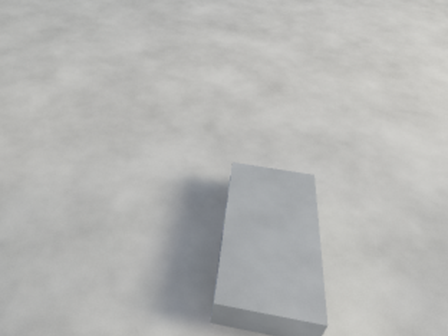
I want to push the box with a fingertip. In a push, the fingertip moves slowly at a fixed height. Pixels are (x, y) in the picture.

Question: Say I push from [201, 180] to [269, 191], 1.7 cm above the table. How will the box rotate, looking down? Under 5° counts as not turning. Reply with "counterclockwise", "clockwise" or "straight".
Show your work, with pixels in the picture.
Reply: In the picture, it goes mostly right.
The center of mass is at [268, 239]. Projected to the push's height, it's at [270, 234].
The push's line passes above the center of mass.
Pushing right, above the center of mass, turns it clockwise.
Answer: clockwise
